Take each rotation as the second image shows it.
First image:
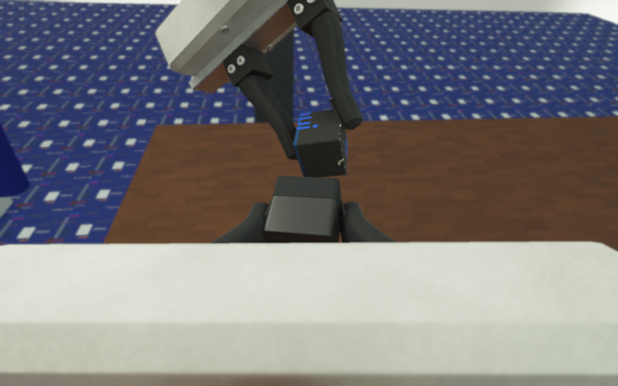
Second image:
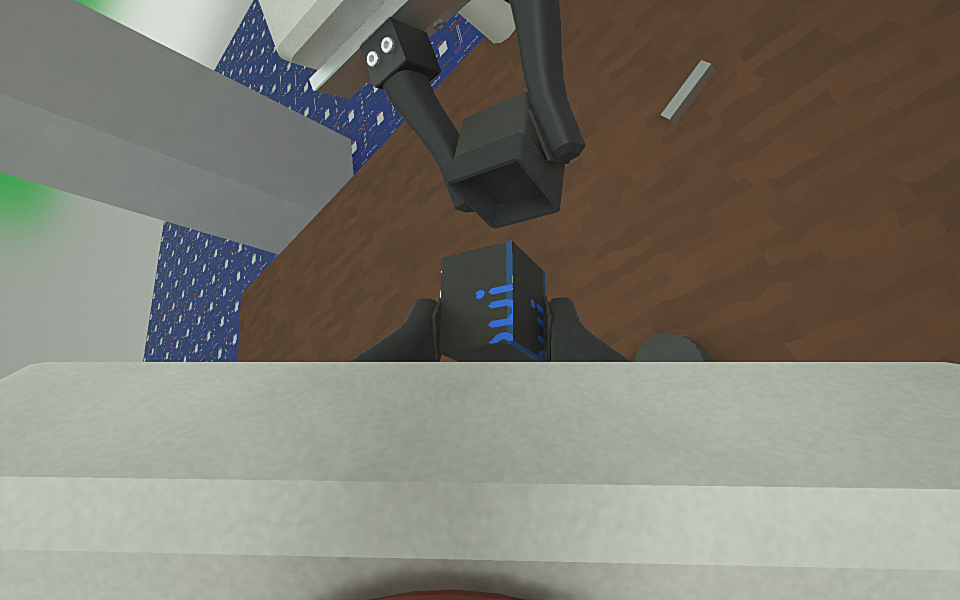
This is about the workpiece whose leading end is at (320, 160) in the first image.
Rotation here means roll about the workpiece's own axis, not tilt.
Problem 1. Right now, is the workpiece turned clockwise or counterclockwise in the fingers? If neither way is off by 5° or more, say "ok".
counterclockwise

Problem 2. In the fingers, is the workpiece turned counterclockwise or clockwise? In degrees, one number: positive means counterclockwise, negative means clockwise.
26
